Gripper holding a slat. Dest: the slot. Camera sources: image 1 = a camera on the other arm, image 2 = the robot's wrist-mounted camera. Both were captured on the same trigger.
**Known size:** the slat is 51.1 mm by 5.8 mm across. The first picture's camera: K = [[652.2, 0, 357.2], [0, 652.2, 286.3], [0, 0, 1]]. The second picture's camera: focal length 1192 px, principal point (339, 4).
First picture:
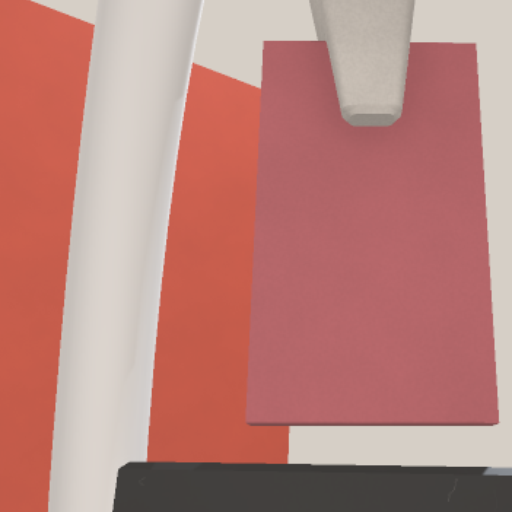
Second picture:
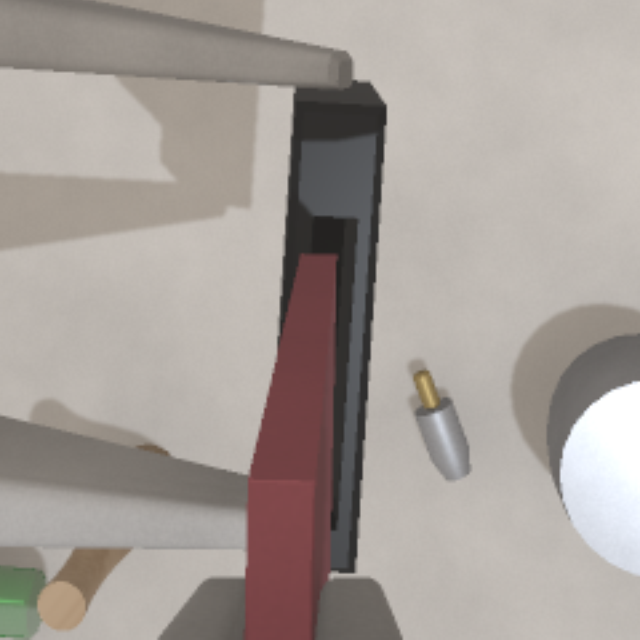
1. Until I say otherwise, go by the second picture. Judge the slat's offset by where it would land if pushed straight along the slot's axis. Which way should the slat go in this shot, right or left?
It should go right.
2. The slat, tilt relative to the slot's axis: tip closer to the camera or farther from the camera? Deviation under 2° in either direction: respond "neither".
neither
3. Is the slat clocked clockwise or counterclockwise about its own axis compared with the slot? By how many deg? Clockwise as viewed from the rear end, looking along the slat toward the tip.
3° counterclockwise
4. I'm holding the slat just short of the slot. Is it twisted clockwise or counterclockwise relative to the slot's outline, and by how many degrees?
Counterclockwise, 3 degrees.
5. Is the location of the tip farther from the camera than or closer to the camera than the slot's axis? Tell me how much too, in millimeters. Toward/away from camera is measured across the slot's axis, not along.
3 mm farther
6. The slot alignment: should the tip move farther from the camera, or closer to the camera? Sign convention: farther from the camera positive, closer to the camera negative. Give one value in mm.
-3
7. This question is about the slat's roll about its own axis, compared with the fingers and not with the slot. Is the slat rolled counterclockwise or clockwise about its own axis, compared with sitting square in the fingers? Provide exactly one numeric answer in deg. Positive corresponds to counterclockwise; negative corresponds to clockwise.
-2
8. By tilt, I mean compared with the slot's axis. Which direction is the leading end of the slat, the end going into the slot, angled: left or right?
right
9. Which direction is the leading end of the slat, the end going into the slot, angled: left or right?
right
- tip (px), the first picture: (372, 424)
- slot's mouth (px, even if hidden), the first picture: (354, 467)
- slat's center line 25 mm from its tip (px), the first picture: (371, 306)
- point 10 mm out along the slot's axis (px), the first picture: (355, 417)
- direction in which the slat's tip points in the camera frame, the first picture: [0.00, 0.96, -0.28]
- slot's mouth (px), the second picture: (325, 373)
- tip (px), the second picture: (315, 413)
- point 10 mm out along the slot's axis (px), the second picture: (326, 394)
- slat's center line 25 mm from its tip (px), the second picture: (308, 475)
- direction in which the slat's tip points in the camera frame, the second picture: [0.02, 0.00, 1.00]
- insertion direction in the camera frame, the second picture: [-0.04, -0.02, 1.00]
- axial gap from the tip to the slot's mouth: 8 mm
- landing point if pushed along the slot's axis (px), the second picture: (314, 394)
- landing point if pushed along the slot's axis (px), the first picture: (371, 467)
